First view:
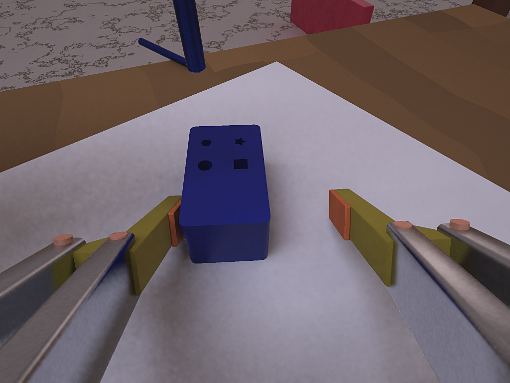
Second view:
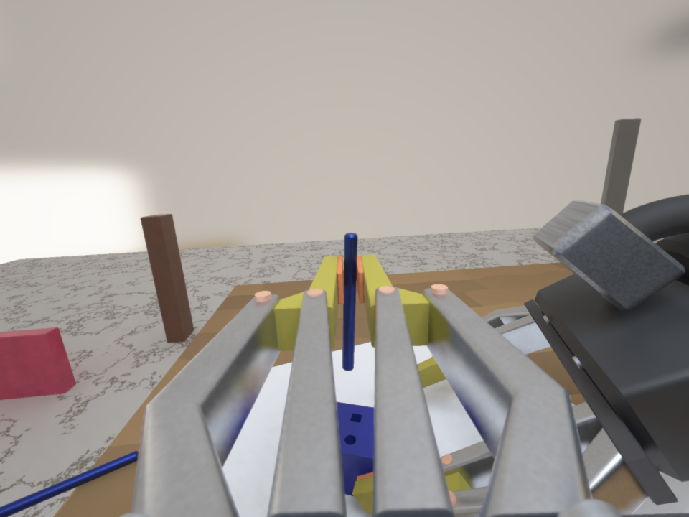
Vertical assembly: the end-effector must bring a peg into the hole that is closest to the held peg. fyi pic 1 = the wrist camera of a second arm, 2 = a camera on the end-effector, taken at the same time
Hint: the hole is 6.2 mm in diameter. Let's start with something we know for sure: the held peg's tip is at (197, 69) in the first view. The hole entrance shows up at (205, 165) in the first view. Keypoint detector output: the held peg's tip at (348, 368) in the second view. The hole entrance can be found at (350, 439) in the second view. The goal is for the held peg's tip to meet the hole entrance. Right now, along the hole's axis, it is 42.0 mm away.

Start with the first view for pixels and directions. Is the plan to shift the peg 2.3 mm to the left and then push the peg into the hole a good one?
Not yet. Swing the peg's rear end 2.4° to the right and 3.7° further from the camera, pivoting on its leading end. Then make that move, and guide it straight in.
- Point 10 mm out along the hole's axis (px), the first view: (202, 147)
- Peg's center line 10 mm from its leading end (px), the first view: (191, 37)
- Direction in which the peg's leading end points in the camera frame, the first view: [0.02, 0.60, 0.80]
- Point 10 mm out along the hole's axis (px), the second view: (349, 424)
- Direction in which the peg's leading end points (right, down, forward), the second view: [-0.02, 0.96, 0.29]
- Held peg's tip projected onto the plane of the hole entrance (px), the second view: (351, 436)
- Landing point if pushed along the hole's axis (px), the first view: (210, 164)

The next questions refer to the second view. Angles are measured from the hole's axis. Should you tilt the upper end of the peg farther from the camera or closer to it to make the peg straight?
farther
